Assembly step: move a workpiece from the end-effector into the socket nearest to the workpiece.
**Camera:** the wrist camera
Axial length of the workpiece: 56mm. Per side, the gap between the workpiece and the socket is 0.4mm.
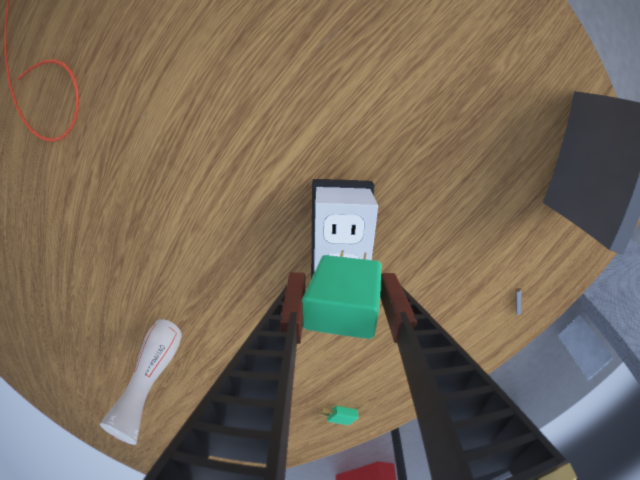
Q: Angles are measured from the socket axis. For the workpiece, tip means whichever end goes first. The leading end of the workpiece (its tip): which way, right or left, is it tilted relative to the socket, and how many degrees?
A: Right, 11°
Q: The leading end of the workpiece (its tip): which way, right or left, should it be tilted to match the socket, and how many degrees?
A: Left, 11°
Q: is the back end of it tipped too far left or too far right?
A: left
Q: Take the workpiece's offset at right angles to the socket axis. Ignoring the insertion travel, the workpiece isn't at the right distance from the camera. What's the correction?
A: Bring it closer to the camera.
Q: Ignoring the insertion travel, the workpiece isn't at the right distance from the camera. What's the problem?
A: It's too far from the camera.
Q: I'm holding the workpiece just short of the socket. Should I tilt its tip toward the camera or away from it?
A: Toward the camera.
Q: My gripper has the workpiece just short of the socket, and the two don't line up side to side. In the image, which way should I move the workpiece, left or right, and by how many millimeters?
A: Left, 3 mm
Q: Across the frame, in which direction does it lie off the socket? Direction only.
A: right
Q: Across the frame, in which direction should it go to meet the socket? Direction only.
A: left
